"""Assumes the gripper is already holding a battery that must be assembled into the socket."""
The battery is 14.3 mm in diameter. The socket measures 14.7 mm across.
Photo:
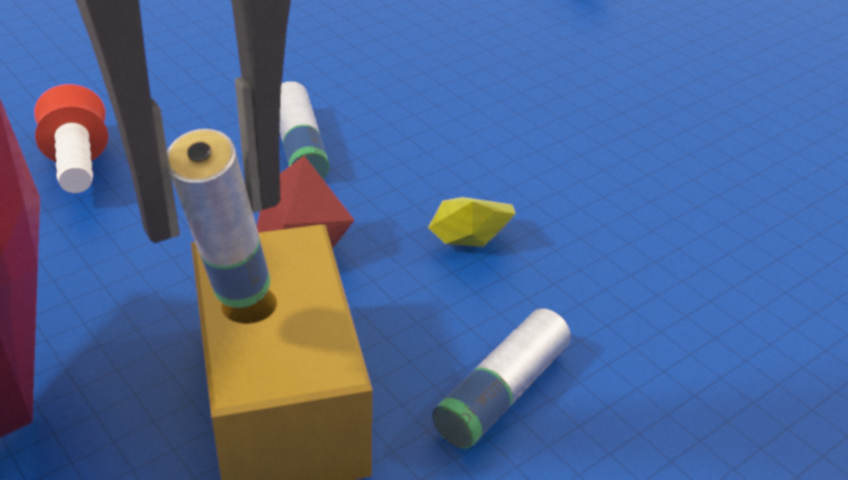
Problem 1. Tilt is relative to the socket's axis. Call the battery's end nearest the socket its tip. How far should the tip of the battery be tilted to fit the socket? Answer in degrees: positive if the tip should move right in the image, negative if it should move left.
-6°
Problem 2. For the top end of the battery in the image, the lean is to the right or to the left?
left
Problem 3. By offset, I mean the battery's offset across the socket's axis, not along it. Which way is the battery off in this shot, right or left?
It's off to the left.
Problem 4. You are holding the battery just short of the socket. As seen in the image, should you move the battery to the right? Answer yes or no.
Yes
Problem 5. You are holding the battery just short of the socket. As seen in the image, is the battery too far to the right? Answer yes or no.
No
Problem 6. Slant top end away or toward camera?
away
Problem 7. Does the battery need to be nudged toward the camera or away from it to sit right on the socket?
Away from it
